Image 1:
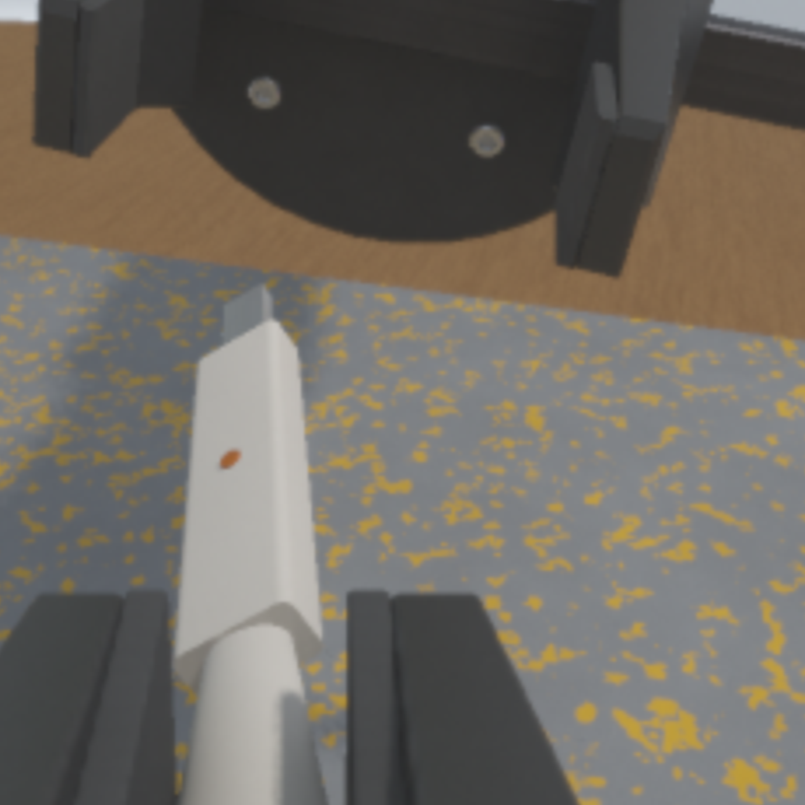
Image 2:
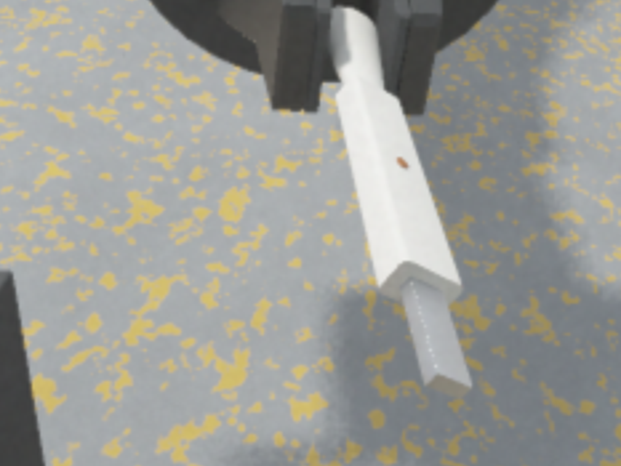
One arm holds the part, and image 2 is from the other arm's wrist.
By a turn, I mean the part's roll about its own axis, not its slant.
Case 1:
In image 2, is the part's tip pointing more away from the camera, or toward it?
toward

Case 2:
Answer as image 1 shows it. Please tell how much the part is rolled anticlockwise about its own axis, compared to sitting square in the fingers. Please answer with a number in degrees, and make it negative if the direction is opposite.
31
